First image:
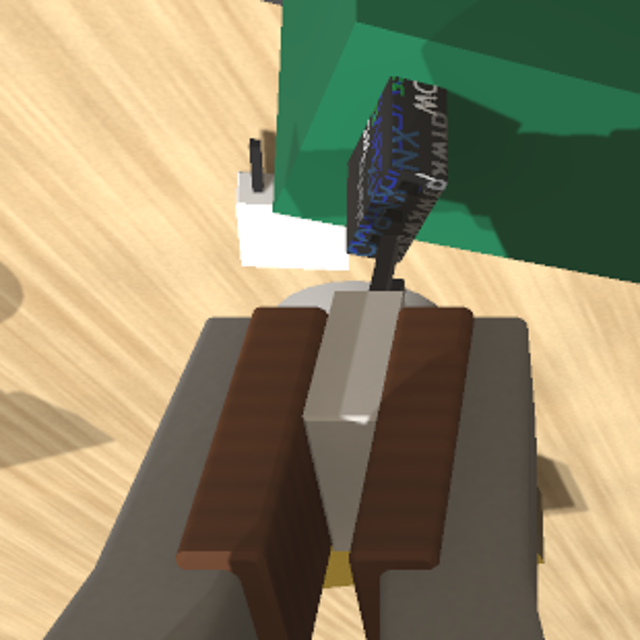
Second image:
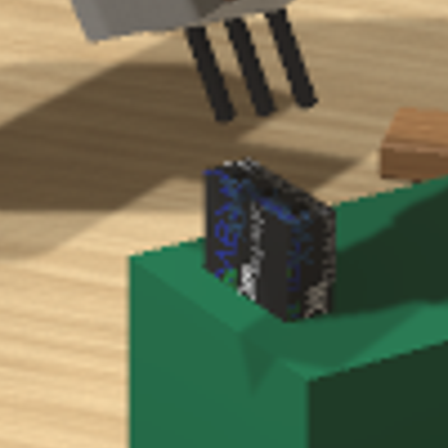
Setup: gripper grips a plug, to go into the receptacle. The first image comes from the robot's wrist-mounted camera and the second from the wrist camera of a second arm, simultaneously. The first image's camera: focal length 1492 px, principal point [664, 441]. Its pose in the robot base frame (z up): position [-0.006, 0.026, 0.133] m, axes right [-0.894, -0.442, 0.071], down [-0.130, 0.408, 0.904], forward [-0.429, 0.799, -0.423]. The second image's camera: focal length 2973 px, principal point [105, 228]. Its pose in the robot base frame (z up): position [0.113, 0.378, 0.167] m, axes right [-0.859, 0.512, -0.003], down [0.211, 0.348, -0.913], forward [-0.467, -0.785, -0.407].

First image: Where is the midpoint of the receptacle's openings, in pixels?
[395, 218]

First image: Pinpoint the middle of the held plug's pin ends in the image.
[396, 284]

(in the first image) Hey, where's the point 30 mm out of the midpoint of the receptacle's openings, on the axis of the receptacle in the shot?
[393, 491]

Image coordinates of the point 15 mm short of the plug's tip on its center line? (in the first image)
[375, 386]

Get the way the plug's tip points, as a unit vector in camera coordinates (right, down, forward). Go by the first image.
[0.00, -0.69, 0.72]

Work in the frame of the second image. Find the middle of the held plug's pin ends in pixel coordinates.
[267, 113]

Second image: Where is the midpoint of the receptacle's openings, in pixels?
[269, 190]

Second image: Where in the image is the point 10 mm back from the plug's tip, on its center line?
[234, 21]

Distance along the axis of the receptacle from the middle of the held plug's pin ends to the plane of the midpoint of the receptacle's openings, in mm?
8.2 mm

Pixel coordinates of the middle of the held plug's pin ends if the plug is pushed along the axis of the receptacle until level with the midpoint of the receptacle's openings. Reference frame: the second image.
[265, 187]

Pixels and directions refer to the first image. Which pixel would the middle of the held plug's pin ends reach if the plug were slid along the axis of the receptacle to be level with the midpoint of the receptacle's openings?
[397, 214]

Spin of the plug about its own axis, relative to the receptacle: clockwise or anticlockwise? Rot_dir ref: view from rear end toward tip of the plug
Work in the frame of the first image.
anticlockwise

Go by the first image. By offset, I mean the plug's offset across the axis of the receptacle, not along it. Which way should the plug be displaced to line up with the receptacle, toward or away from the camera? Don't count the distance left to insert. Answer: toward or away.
away

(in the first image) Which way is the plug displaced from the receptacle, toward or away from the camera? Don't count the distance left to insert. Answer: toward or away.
toward

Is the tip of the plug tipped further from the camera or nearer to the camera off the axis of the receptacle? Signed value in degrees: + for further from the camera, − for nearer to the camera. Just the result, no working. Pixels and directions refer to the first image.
20.2

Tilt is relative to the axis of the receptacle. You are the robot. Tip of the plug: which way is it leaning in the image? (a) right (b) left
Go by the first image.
a

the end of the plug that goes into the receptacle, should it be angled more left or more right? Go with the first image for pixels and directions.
left

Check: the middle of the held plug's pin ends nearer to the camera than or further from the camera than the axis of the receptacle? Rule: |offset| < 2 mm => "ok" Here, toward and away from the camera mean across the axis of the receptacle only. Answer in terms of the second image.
ok
